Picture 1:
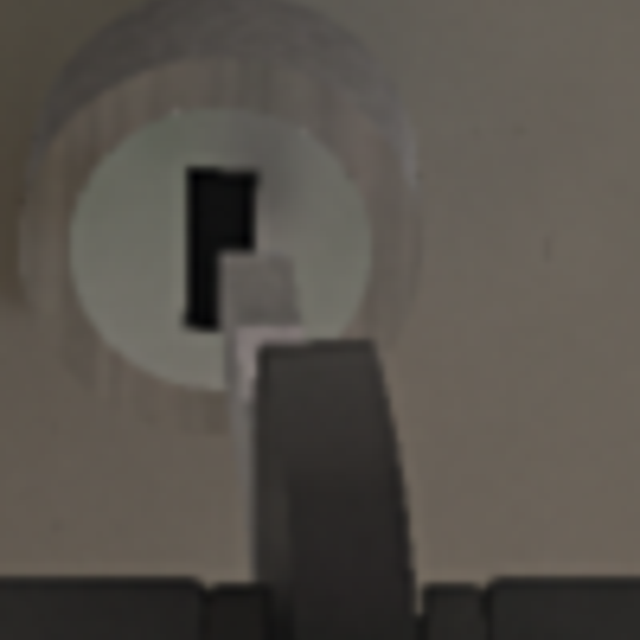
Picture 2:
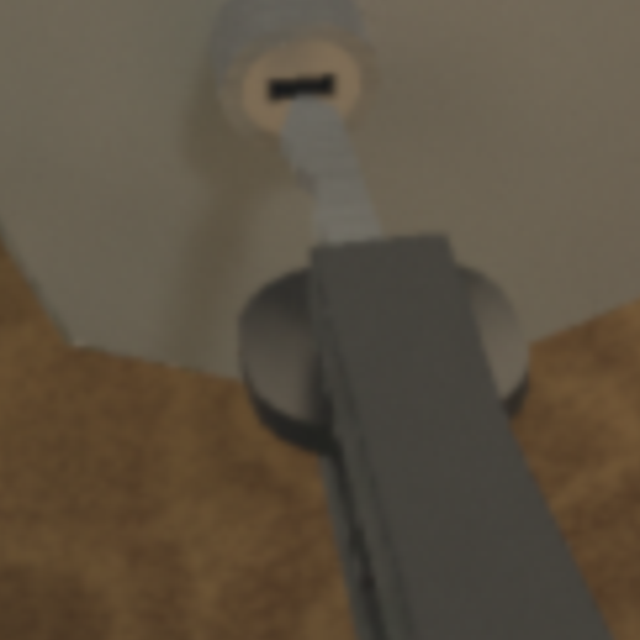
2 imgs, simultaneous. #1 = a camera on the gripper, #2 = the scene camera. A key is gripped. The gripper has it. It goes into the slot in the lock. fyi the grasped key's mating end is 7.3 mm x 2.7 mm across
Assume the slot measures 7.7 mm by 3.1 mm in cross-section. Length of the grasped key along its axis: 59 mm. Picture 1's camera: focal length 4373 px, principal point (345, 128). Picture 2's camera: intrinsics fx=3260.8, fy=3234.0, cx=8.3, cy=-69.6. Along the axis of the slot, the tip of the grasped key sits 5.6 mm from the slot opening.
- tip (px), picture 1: (251, 275)
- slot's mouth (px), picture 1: (220, 250)
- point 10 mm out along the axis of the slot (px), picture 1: (217, 335)
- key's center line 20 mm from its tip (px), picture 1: (281, 465)
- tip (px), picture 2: (300, 108)
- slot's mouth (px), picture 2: (301, 87)
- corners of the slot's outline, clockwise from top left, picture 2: (266, 79), (335, 73), (335, 95), (266, 102)
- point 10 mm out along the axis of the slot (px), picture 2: (317, 140)
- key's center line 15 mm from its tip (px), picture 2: (325, 182)
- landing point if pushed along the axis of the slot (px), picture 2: (291, 78)
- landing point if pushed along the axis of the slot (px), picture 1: (252, 228)

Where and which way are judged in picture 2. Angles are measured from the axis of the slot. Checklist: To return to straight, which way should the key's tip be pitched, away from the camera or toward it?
The tip should be pitched 4° toward the camera.

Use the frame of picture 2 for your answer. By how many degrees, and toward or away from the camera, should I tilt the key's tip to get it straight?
4 degrees, toward the camera.

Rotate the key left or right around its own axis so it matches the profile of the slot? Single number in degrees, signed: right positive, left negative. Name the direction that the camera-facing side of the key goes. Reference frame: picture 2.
2

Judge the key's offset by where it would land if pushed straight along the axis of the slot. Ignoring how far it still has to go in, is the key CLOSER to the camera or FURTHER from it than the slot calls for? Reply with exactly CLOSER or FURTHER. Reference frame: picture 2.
CLOSER

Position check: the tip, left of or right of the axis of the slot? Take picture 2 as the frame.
left

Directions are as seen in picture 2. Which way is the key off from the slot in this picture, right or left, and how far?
Left, 1 mm

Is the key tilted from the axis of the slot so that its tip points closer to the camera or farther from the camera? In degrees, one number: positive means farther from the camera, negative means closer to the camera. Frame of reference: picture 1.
0
